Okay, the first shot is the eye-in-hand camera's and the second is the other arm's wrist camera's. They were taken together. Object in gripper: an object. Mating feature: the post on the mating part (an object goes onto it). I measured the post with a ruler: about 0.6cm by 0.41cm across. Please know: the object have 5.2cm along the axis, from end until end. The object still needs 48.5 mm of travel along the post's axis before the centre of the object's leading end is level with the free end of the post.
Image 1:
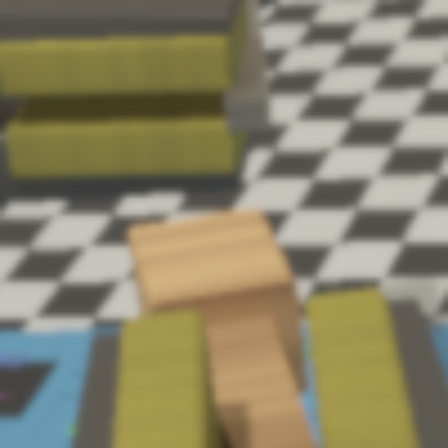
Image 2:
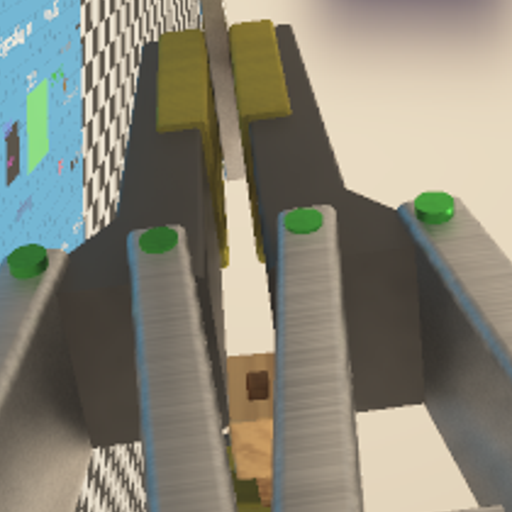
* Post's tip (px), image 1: (248, 115)
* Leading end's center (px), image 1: (201, 270)
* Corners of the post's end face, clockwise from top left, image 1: (224, 101), (270, 99), (272, 128), (226, 131)
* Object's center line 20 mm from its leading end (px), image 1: (229, 345)
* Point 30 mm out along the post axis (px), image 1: (255, 195)
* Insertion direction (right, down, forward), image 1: [-0.06, -0.40, 0.91]
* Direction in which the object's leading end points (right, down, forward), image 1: [-0.20, -0.40, 0.90]
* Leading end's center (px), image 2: (257, 385)
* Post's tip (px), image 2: (235, 169)
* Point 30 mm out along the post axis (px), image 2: (253, 291)
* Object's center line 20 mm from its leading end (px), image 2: (265, 440)
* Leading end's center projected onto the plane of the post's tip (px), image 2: (229, 193)
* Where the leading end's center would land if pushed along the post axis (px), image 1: (199, 129)

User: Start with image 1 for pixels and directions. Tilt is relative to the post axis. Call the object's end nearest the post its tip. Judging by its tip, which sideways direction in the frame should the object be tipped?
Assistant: Right

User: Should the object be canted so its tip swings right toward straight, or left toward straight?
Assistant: Right

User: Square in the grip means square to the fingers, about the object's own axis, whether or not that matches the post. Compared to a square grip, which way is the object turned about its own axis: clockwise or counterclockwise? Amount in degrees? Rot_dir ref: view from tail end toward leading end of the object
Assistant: 0 degrees

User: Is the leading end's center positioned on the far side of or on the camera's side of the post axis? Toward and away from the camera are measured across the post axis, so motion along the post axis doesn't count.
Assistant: Far side

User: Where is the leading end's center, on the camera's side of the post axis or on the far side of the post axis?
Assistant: Far side

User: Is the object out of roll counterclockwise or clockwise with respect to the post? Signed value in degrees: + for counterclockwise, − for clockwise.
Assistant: 3

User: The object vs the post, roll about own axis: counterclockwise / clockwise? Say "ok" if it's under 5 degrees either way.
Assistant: ok
